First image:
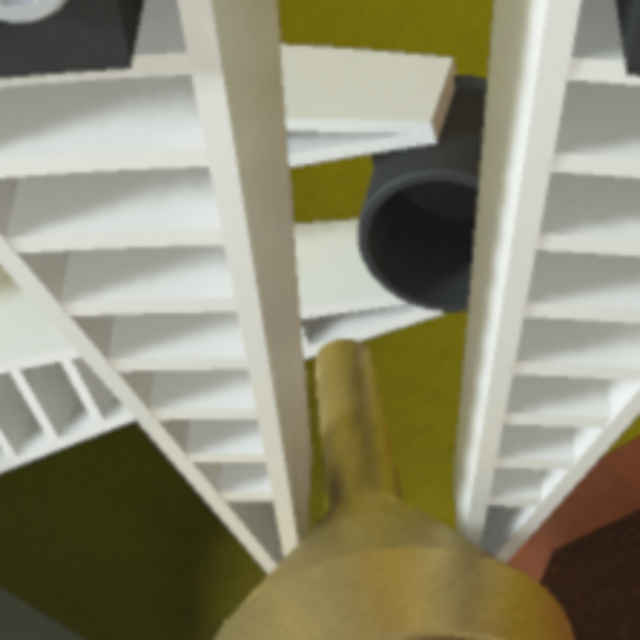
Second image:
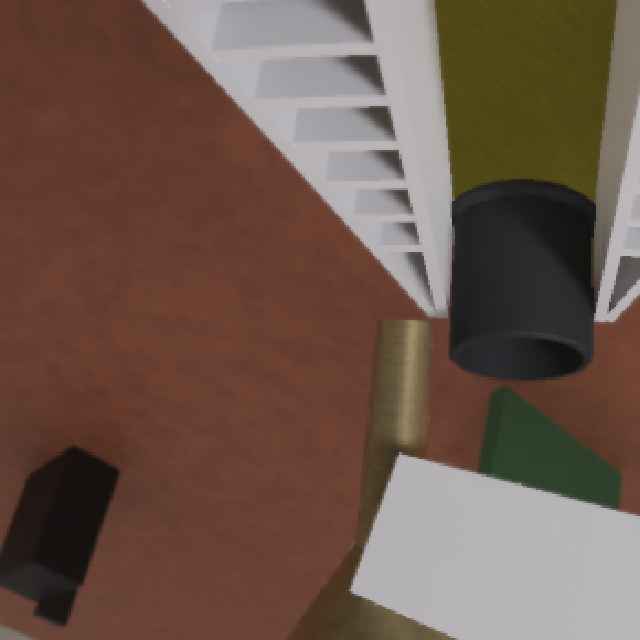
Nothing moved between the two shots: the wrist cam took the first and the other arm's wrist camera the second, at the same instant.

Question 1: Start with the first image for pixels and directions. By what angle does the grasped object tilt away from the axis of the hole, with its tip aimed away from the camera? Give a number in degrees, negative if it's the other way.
3

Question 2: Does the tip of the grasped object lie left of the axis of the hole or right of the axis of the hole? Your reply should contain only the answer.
left

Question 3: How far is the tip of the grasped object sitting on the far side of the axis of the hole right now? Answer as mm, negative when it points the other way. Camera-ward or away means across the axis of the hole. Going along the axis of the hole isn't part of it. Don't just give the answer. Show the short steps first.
The first image: tip at (343,359), hole at (444,245)
The second image: tip at (405,322), hole at (520,359)
Let g be the gap along the axis, d the offset away from the first image's camera, and s the offset to the right in the first image
s ≈ -9.1 mm
In the first image it looks 17.3 mm out along the axis: 0.56 g + 0.83 d + 0.04 s = 17.3
In the second image it looks -4.6 mm out along the axis: 0.94 g - 0.13 d + 0.3 s = -4.6
Solving: g = 0.9 mm, d = 20.7 mm
So: 20.7

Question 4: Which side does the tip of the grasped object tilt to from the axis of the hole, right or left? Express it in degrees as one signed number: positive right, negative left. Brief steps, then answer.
Tip at (343,359)
30 mm back along its center line: (367,520)
If it were straight, that would be at (301,521)
The difference has a component of 63.5 px right
At about 8.71 px/mm, that's 63.5 / 8.71 = 7.3 mm
Its back end leans asin(7.3 / 30) = 14° that way, so its tip points left
So: -14
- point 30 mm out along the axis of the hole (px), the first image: (413,402)
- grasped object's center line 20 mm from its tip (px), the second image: (394,474)
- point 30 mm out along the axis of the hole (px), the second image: (515,562)
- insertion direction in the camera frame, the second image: [0.03, -0.98, 0.19]
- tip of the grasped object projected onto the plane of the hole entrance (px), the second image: (405,315)
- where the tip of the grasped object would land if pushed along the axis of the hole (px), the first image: (344,355)

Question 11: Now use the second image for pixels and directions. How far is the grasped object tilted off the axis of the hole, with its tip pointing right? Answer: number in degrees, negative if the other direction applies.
2

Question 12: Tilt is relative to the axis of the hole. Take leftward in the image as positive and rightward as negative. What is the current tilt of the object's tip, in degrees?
-2°
